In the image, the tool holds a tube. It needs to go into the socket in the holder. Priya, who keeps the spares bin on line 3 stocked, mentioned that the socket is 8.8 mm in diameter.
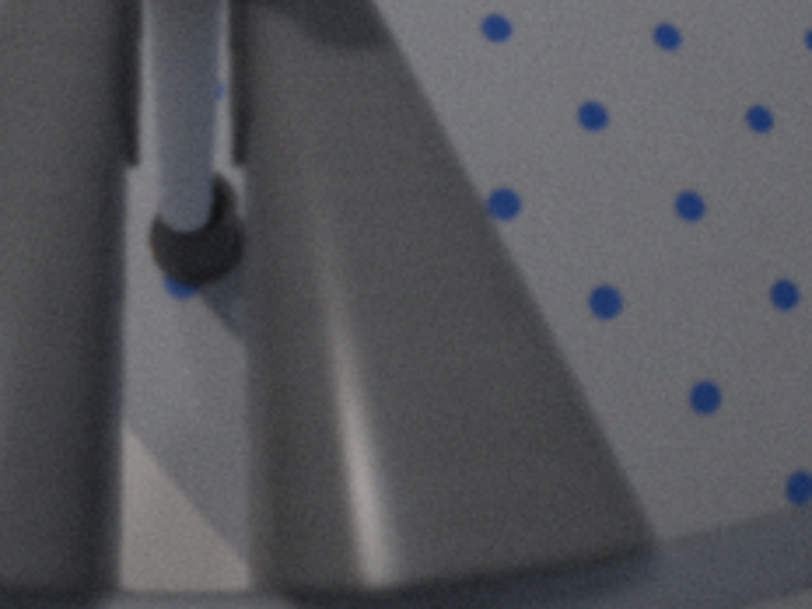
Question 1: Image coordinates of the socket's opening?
(198,204)
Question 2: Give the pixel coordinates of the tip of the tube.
(184,208)
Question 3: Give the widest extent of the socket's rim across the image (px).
56 px
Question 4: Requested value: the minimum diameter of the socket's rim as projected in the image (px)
51 px
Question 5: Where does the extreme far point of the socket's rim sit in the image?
(198,178)
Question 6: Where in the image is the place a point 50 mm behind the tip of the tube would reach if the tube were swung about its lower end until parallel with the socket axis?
(184,60)
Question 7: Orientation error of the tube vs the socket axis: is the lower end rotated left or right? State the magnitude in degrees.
0 deg
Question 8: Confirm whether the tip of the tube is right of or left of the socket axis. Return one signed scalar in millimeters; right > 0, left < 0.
-2.1
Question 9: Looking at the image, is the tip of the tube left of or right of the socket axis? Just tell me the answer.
left
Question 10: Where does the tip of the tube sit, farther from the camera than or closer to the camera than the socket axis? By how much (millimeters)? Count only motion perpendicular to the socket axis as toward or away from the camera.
closer, 1.5 mm
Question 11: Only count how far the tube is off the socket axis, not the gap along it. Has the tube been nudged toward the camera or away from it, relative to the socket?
Toward it
